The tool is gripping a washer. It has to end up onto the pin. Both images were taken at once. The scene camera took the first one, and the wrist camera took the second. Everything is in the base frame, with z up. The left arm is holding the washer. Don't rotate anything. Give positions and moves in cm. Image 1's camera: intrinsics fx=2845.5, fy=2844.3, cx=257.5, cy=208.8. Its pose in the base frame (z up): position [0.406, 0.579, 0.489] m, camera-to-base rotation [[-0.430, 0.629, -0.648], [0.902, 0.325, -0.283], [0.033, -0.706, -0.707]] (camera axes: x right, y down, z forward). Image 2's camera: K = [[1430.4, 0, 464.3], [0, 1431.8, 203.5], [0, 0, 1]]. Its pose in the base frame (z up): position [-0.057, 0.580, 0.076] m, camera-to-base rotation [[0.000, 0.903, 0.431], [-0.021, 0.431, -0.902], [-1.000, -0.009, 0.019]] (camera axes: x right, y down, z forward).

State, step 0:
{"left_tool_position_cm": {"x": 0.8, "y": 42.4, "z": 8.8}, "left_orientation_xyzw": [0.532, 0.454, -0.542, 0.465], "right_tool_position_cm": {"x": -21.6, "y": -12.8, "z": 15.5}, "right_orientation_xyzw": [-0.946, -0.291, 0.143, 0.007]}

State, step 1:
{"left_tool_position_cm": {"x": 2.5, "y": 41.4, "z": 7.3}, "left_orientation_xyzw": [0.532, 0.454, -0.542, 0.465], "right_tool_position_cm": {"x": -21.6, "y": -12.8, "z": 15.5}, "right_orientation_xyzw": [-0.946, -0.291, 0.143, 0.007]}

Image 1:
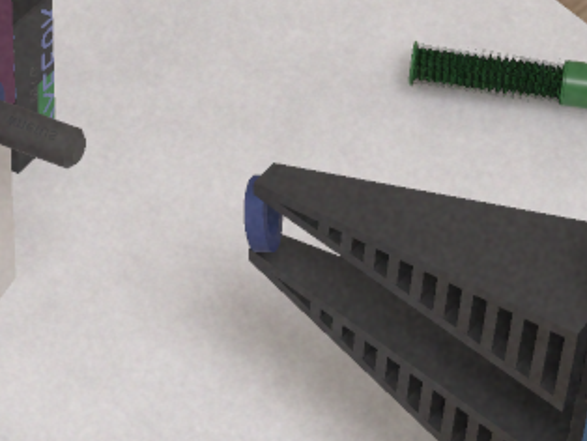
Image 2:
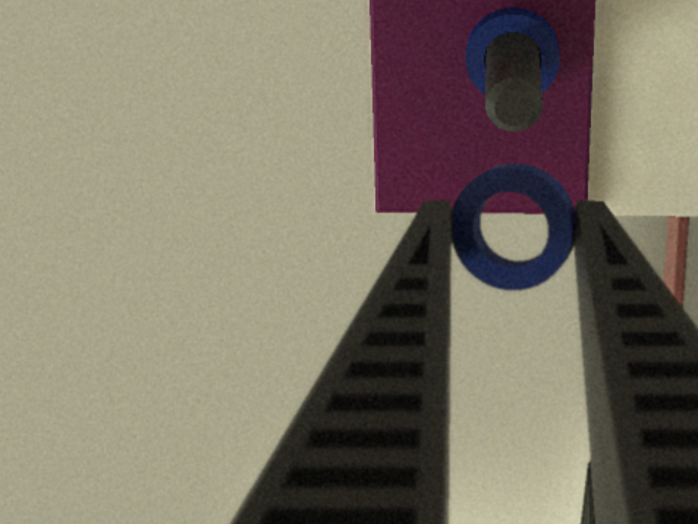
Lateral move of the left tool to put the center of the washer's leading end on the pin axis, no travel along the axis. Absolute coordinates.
{"x": 2.5, "y": 41.4, "z": 7.3}
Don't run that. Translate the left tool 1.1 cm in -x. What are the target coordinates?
{"x": 1.4, "y": 41.4, "z": 7.3}
